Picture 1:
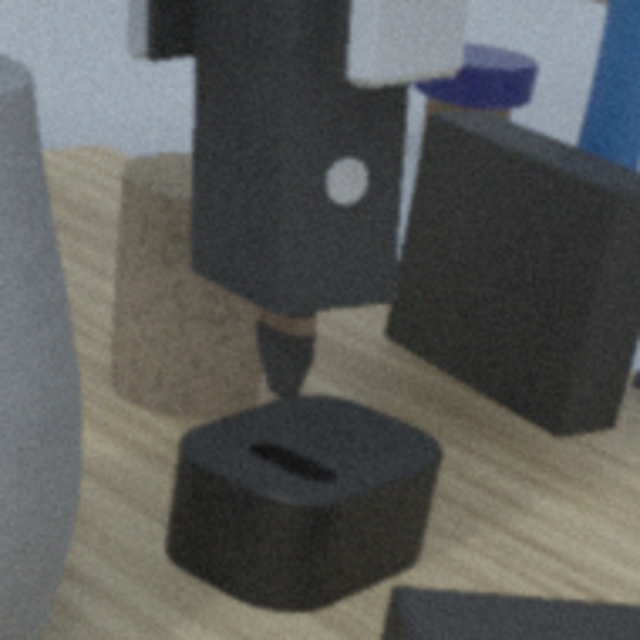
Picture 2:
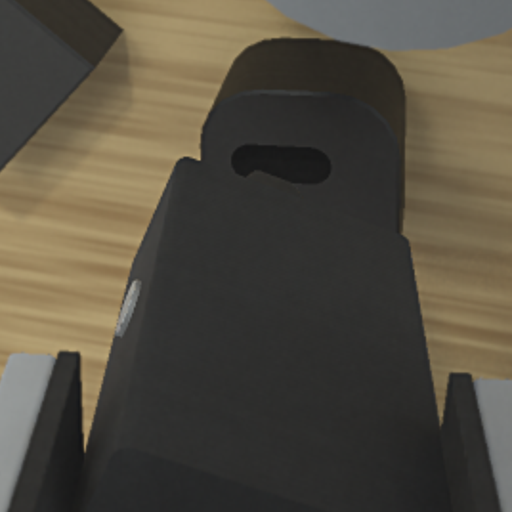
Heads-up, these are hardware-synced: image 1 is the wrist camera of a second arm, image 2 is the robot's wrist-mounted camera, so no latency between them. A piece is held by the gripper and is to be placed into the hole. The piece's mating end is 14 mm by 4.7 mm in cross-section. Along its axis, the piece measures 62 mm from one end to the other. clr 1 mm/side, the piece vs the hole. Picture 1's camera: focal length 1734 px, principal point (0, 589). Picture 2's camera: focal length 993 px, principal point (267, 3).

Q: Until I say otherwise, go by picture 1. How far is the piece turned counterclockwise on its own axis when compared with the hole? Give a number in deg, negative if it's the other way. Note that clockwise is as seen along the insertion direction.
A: -25
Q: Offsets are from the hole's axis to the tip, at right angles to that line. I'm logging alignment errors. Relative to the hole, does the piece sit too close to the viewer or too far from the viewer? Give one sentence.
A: It sits too close to the viewer.
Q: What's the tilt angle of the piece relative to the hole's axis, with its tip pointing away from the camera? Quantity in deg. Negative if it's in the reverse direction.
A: -4
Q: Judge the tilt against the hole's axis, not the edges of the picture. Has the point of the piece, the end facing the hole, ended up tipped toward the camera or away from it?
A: Toward the camera
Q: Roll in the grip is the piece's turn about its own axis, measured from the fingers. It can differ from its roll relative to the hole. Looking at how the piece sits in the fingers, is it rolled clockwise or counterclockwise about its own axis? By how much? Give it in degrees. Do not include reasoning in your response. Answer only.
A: clockwise, 20°
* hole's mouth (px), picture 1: (292, 462)
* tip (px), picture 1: (282, 395)
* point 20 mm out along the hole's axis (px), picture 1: (314, 342)
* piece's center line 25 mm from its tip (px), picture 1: (290, 231)
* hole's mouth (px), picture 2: (280, 164)
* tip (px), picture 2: (272, 183)
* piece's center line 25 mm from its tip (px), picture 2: (267, 296)
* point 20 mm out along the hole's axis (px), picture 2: (257, 241)
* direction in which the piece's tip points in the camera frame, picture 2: [0.03, -0.38, 0.92]
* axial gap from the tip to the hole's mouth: 12.0 mm
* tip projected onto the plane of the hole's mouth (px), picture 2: (285, 140)
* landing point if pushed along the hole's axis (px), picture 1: (270, 466)
